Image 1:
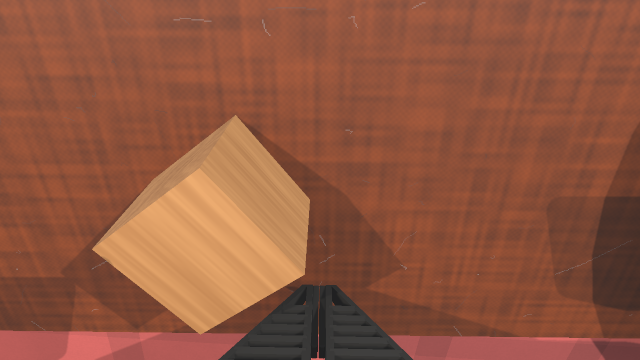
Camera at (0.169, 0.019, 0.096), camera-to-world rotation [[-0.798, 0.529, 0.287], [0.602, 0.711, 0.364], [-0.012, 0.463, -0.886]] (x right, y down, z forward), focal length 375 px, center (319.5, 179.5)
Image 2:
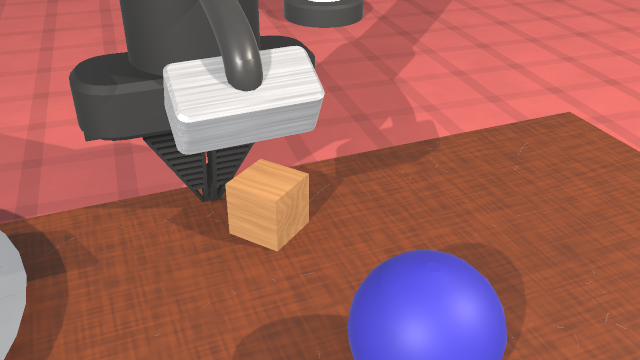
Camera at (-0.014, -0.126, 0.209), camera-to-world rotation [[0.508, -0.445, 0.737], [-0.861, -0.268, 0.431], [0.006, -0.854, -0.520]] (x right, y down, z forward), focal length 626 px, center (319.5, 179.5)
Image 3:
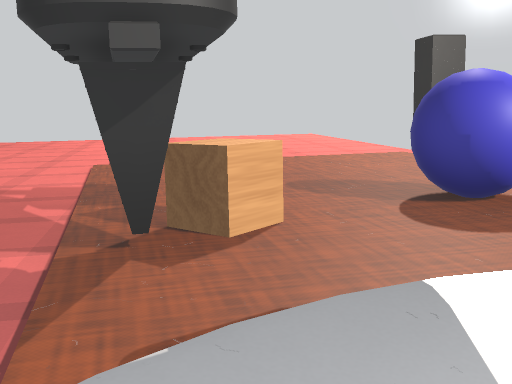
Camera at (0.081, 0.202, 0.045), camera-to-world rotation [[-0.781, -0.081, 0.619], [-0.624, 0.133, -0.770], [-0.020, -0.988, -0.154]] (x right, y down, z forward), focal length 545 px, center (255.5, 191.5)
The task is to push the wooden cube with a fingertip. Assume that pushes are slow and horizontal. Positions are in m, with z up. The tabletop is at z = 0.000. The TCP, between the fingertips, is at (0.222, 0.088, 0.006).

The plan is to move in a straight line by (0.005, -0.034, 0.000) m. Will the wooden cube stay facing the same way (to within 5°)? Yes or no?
No
